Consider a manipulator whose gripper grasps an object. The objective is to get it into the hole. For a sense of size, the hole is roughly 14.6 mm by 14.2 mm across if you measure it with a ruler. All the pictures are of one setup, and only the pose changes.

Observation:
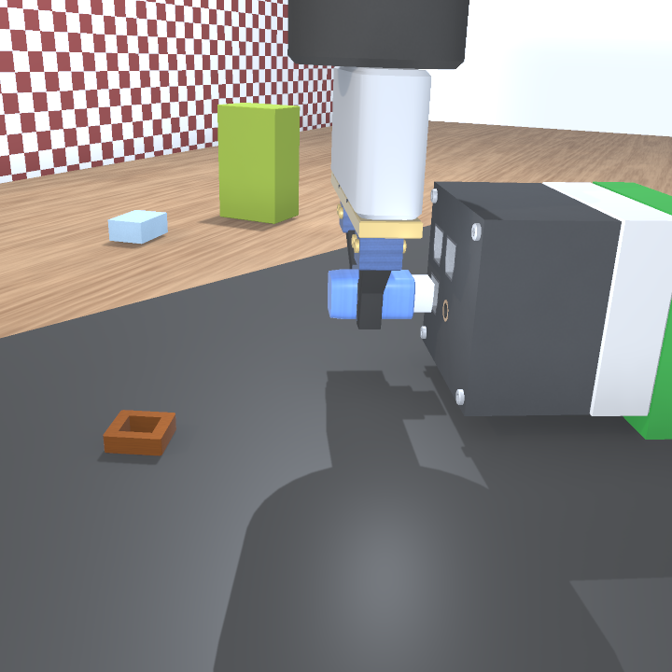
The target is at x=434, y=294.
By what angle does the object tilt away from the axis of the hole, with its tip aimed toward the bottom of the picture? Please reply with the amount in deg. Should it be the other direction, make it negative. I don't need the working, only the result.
0
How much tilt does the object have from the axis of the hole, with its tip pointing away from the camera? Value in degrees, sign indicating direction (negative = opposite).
0
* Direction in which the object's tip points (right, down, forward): [1.00, 0.00, 0.10]

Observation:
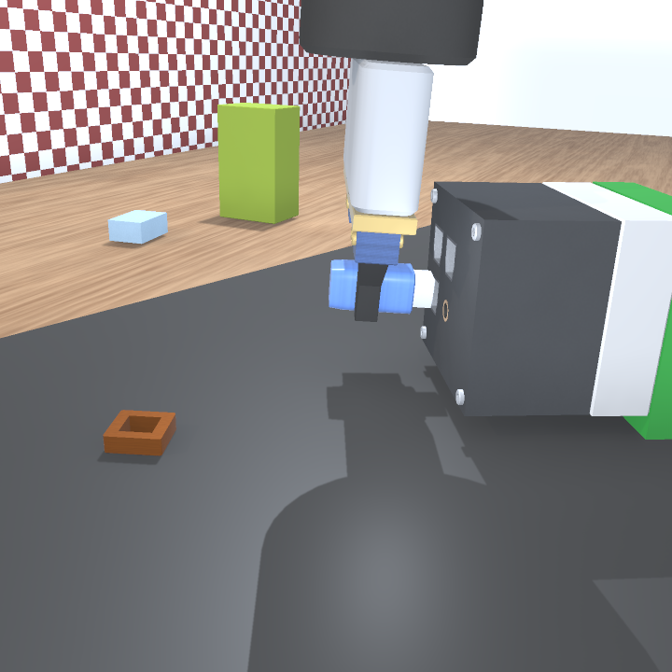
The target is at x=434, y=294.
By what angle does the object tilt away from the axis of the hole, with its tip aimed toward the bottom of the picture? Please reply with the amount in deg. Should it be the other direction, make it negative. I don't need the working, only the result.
4
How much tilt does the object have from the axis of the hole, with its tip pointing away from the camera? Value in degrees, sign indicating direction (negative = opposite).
-3
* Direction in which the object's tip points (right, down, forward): [1.00, 0.06, 0.04]

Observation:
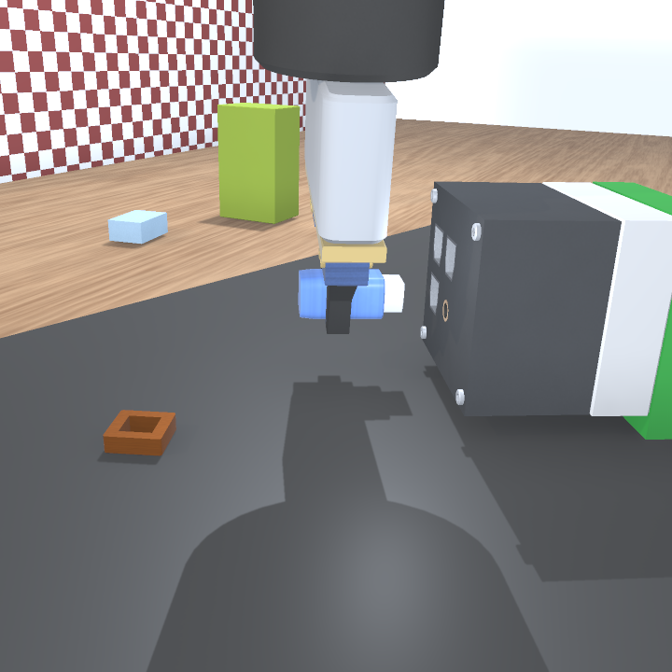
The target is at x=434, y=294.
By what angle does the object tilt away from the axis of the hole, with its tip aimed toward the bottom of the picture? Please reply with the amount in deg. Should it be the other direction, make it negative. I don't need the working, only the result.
0
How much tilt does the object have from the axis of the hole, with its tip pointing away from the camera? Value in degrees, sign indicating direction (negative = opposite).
0
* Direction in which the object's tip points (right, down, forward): [1.00, 0.00, 0.10]

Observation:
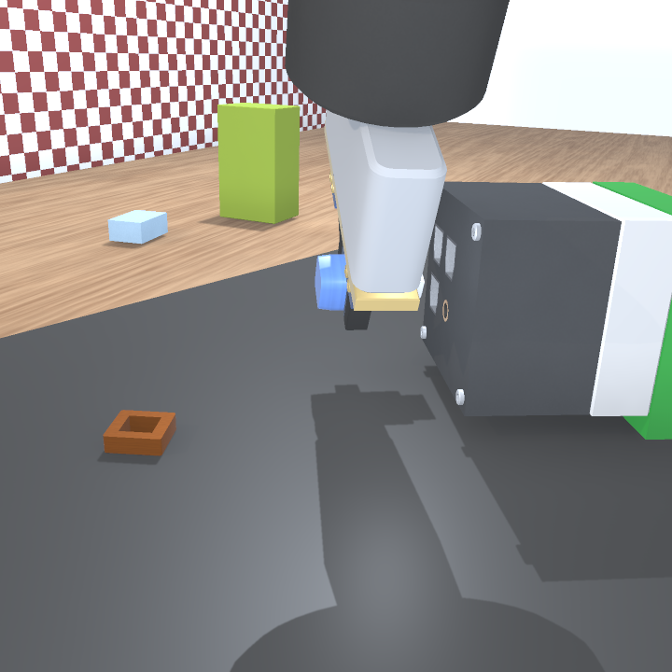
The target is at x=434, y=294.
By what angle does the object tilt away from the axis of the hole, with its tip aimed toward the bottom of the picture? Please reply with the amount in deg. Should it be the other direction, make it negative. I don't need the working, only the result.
0
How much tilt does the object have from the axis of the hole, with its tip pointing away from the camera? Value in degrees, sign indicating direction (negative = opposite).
3
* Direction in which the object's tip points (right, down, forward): [0.99, 0.00, 0.14]

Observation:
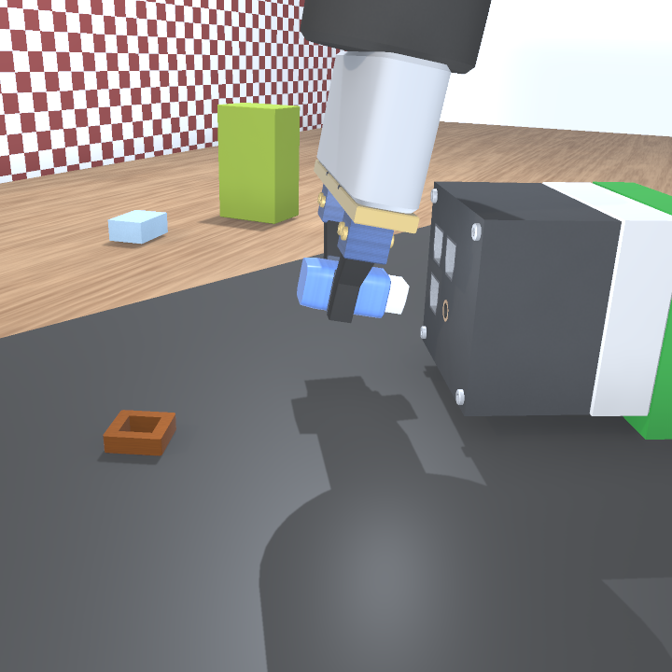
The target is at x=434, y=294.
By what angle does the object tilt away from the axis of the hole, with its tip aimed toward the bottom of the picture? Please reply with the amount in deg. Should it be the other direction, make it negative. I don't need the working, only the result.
8
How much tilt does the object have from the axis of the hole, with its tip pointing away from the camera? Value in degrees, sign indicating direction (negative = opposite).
6
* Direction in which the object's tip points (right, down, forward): [0.97, 0.14, 0.20]

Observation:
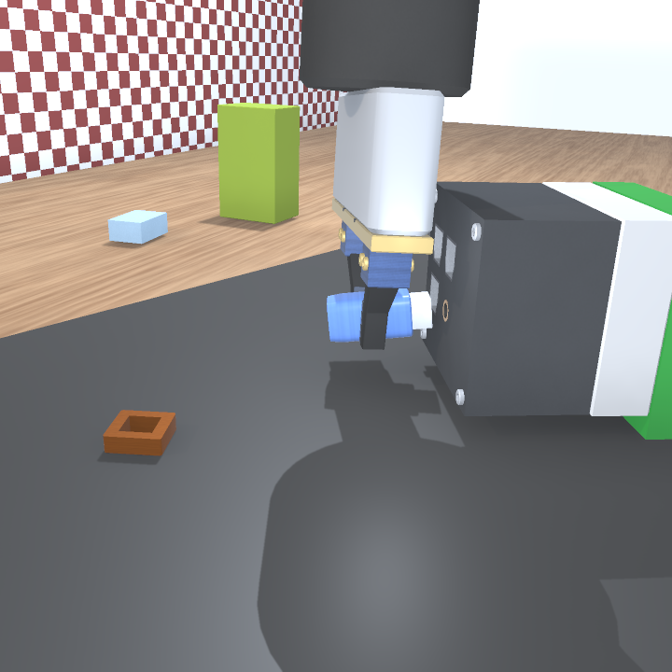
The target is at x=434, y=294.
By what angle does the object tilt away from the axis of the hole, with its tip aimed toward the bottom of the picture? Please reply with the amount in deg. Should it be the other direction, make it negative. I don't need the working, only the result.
-5
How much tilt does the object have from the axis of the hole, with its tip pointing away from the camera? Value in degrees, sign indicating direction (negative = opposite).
-7
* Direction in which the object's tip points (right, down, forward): [1.00, -0.08, -0.04]

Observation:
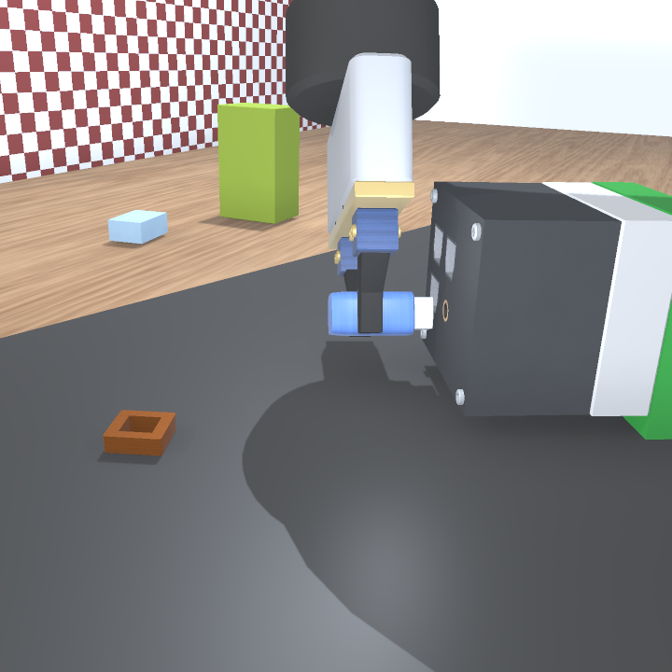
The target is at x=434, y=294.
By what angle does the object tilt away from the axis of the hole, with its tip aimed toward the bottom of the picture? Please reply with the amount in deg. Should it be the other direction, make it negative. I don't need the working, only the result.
0
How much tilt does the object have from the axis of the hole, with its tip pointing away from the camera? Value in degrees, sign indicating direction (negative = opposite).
0
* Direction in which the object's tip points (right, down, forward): [1.00, 0.00, 0.10]

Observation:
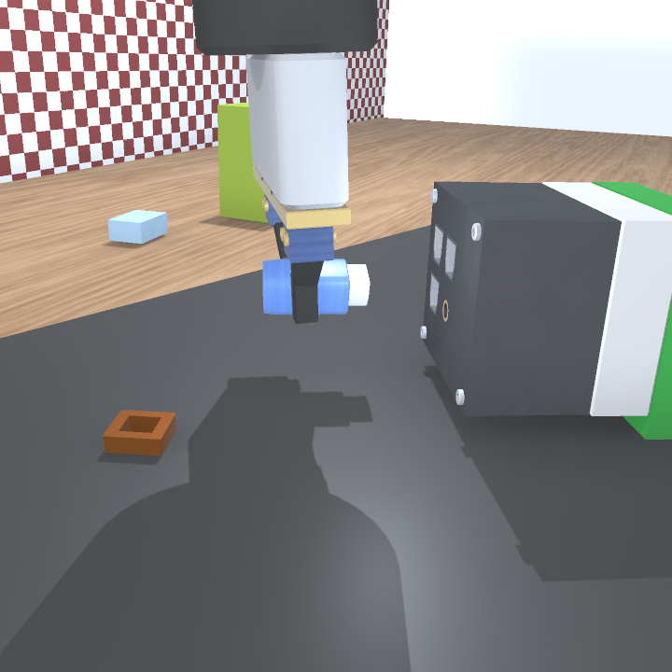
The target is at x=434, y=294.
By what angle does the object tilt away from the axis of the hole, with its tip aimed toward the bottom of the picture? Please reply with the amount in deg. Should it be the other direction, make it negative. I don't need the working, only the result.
-1
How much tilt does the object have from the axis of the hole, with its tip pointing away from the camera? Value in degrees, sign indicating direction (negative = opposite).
1
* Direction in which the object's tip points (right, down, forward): [0.99, -0.01, 0.11]
